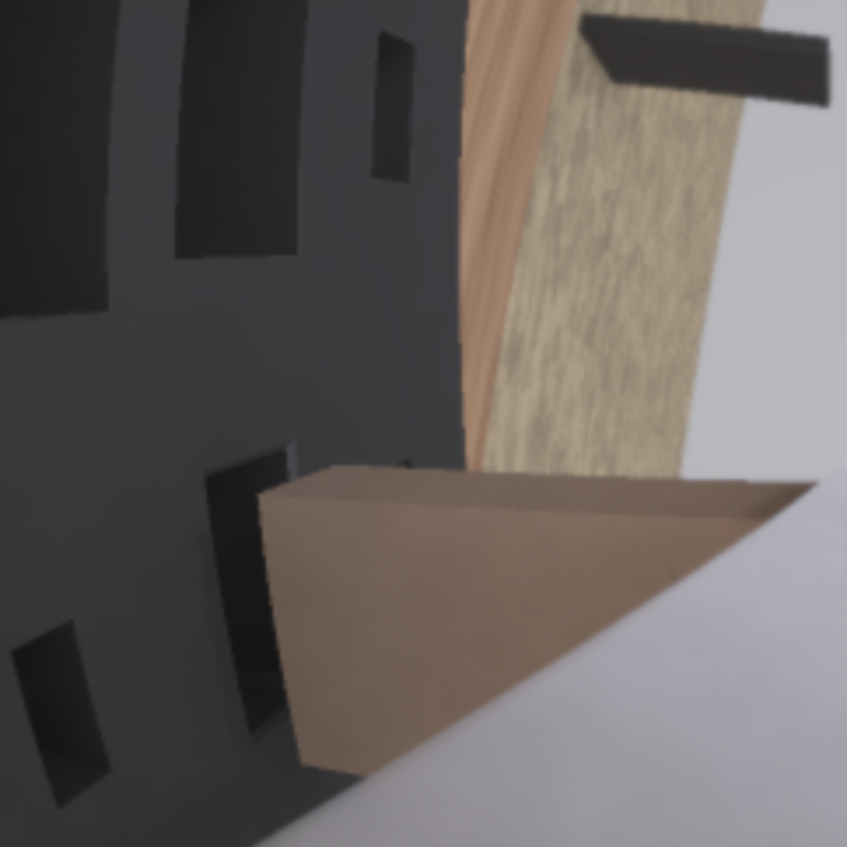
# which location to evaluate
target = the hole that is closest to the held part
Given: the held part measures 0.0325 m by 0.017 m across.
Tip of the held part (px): [315, 611]
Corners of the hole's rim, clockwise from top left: [209, 478], [291, 448], [323, 681], [255, 736]
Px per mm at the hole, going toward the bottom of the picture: 7.8
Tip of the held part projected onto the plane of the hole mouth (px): [251, 603]

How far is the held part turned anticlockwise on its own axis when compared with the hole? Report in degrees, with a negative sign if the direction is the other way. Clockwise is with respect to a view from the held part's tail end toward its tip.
-1

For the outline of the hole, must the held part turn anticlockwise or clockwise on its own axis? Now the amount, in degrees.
1° anticlockwise

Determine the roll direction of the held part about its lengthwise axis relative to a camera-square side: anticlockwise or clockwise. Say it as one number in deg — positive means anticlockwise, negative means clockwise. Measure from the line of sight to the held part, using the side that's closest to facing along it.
23

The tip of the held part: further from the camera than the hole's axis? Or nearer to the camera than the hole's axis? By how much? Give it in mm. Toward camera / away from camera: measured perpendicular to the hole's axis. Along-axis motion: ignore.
3.8 mm nearer

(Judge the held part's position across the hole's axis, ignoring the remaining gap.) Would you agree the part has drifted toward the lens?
Yes
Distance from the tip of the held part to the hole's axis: 4.3 mm
